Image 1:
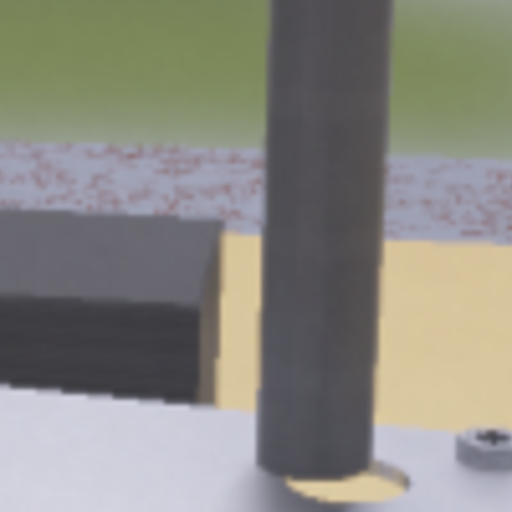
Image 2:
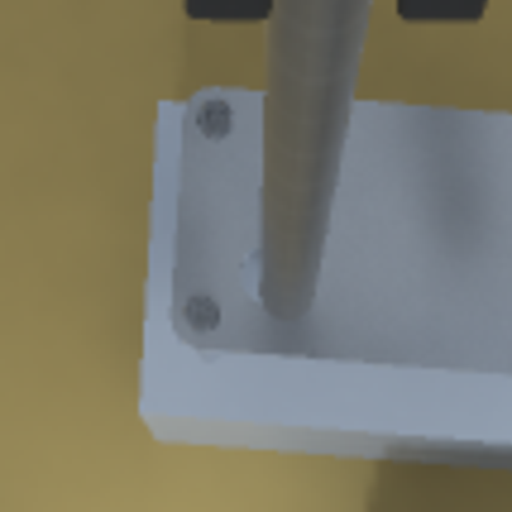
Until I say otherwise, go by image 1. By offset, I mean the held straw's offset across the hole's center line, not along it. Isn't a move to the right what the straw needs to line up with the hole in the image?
Yes
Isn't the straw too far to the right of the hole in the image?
No
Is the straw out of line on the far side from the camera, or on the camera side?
On the far side from the camera, 2.9 mm.
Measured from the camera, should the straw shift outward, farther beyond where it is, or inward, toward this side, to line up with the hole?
Inward
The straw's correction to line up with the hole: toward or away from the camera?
Toward
